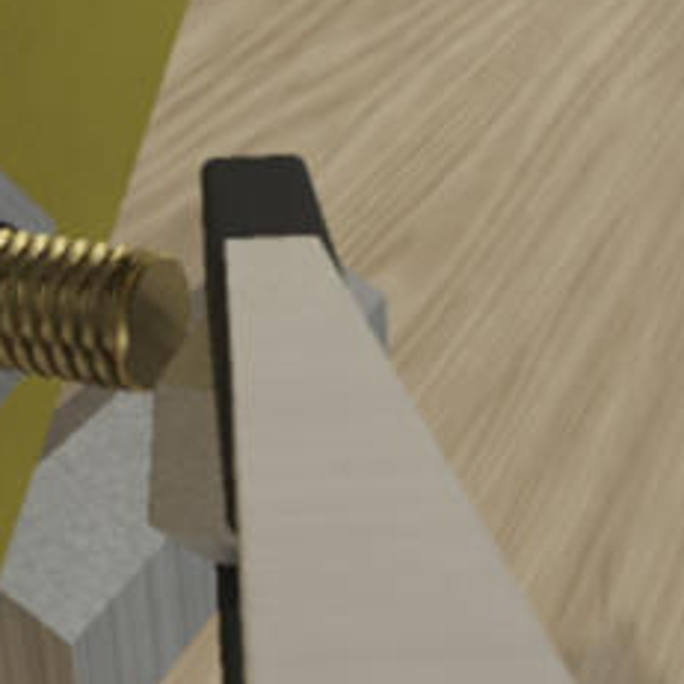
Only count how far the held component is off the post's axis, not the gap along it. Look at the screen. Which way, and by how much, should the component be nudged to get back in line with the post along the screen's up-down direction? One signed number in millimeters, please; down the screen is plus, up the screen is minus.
-6.2 mm
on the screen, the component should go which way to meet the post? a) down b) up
b
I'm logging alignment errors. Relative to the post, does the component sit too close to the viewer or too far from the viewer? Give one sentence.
It sits too far from the viewer.
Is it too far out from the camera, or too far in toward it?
Too far out from the camera, 3.1 mm.
